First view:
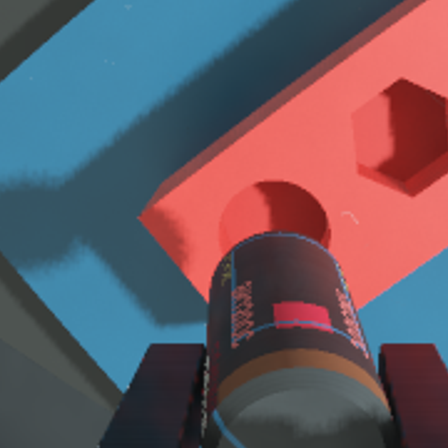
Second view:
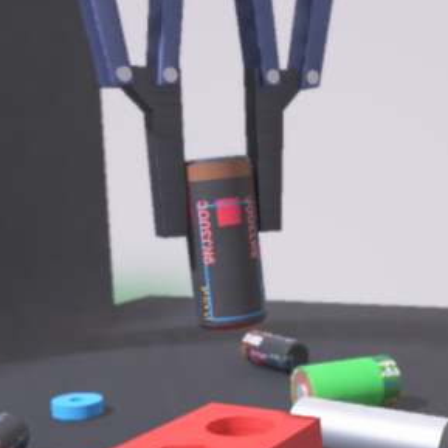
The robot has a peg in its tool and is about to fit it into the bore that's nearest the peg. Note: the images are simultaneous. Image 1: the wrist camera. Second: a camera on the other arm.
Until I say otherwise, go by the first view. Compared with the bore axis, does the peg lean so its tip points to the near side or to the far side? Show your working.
If it were straight, the peg would be seen about 19° from end-on
It's seen about 22° from end-on
Its rear end leans 22 - 19 = 3° to the far side, so its tip points to the near side
Final answer: near side
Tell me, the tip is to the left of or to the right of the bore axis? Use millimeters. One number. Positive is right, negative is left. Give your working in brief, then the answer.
Tip at (277, 292), bore at (274, 235)
Gap along the axis ≈ 37.5 mm
Pushed straight in, it lands at (280, 237)
Its miss has a component of 6.2 px right
Scale that way ≈ 4.41 px/mm
Offset = 6.2 / 4.41 = 1.4 mm
Final answer: +1.4
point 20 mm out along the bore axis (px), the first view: (272, 261)
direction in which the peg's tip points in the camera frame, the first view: [-0.02, -0.38, 0.93]
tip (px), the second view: (232, 324)
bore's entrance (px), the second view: (240, 425)
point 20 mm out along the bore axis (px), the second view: (238, 372)
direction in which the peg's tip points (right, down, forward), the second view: [0.11, 0.98, 0.18]
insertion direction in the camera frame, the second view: [0.03, 0.98, 0.19]
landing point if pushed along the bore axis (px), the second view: (236, 426)
